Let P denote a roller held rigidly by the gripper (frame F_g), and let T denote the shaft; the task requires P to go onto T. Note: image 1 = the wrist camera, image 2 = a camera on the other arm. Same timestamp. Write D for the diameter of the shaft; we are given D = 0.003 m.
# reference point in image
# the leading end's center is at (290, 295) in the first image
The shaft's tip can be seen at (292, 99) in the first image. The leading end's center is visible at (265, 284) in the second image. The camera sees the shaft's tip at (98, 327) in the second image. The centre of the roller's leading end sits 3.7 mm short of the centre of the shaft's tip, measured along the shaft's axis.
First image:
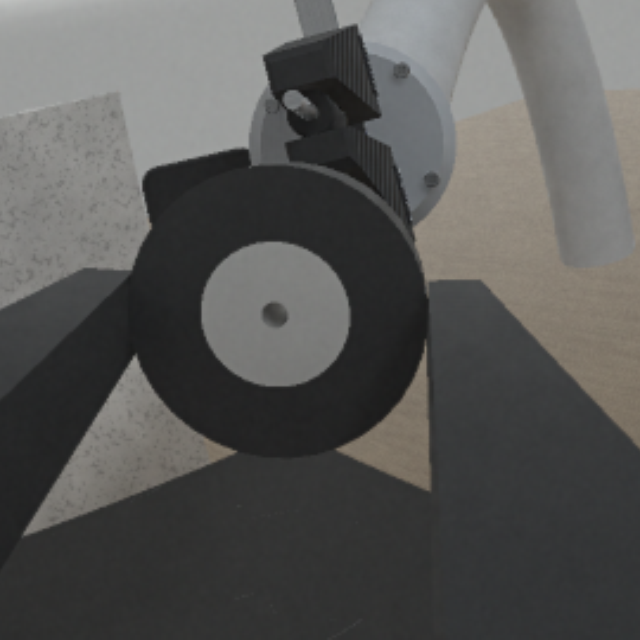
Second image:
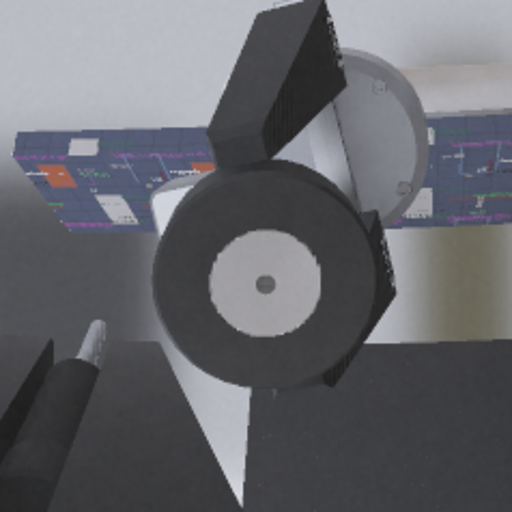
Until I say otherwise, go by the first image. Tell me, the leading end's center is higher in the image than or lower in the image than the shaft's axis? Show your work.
Leading end at (290, 295), shaft at (292, 99)
Gap along the axis ≈ 3.7 mm
Pushed straight on, it lands at (293, 292)
Its miss has a component of 193.9 px toward the bottom of the picture
Scale that way ≈ 6.47 px/mm
Offset = 193.9 / 6.47 = 30.0 mm
Final answer: Lower
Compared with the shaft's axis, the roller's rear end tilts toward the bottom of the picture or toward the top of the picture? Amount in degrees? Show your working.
Leading end at (290, 295)
10 mm back along its center line: (281, 306)
If it were straight, that would be at (281, 302)
The difference has a component of 3.5 px toward the bottom of the picture
At about 6.99 px/mm, that's 3.5 / 6.99 = 0.5 mm
Its rear end leans asin(0.5 / 10) = 3° that way, so its leading end points toward the top of the picture
Final answer: 3° down
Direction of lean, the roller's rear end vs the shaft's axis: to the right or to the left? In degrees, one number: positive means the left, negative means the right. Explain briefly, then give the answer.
Leading end at (290, 295)
10 mm back along its center line: (281, 306)
If it were straight, that would be at (281, 302)
The difference has a component of 0.0 px to the left
At about 7.12 px/mm, that's 0.0 / 7.12 = 0.0 mm
Its rear end leans asin(0.0 / 10) = 0° that way
Final answer: 0
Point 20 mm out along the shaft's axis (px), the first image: (275, 86)
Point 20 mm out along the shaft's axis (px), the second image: (110, 297)
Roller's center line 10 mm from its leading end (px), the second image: (265, 270)
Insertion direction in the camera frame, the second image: [-0.01, 0.00, -1.00]
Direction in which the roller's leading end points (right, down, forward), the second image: [-0.06, 0.02, -1.00]
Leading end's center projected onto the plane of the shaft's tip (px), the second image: (267, 290)
